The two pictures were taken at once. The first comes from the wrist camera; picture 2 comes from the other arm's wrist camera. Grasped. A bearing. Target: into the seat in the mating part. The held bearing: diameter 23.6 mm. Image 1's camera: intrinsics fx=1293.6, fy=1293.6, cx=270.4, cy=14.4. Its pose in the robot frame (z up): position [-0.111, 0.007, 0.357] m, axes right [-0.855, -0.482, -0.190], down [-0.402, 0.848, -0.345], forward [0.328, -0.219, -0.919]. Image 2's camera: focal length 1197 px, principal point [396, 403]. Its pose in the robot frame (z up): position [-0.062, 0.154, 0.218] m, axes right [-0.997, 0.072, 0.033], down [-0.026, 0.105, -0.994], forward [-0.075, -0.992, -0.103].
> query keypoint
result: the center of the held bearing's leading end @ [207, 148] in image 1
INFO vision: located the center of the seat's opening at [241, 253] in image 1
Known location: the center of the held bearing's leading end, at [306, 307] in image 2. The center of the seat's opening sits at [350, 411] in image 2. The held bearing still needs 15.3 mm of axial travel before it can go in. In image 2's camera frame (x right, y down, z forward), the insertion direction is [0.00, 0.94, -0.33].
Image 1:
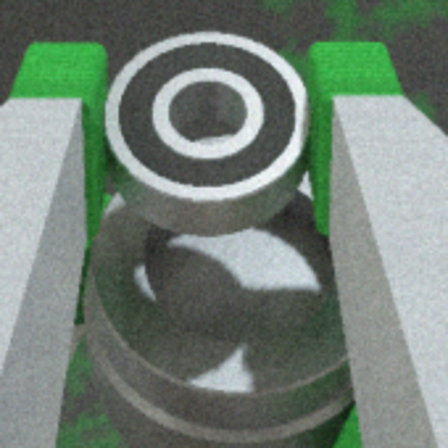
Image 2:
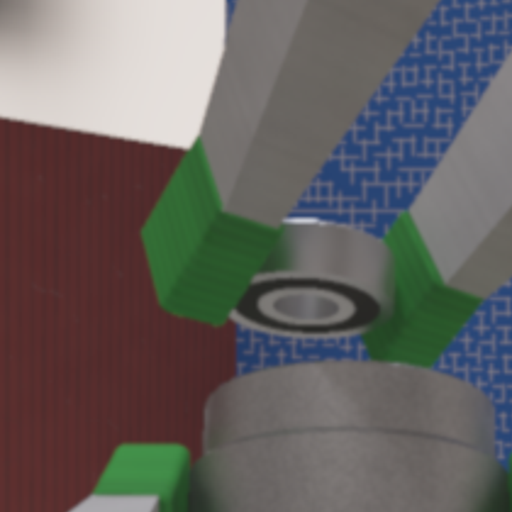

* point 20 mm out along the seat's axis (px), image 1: [245, 157]
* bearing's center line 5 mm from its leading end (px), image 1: [207, 123]
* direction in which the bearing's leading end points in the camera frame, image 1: [-0.04, 0.65, 0.76]
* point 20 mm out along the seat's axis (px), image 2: [352, 271]
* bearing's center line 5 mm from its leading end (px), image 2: [308, 273]
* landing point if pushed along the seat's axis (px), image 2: [303, 414]
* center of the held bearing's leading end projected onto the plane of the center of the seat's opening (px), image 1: [208, 221]
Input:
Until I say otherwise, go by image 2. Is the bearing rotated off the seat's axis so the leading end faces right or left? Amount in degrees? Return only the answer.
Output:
1° left
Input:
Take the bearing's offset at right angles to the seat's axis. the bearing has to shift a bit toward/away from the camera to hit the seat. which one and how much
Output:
toward, 1.6 mm
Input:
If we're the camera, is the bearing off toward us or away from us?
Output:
away from us
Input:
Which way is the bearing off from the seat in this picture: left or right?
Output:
left
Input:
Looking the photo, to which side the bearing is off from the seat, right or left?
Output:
Left
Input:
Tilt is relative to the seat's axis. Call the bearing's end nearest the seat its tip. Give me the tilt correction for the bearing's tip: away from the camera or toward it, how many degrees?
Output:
Toward the camera, 2°
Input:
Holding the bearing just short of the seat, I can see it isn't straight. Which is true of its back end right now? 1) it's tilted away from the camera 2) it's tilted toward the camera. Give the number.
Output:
2
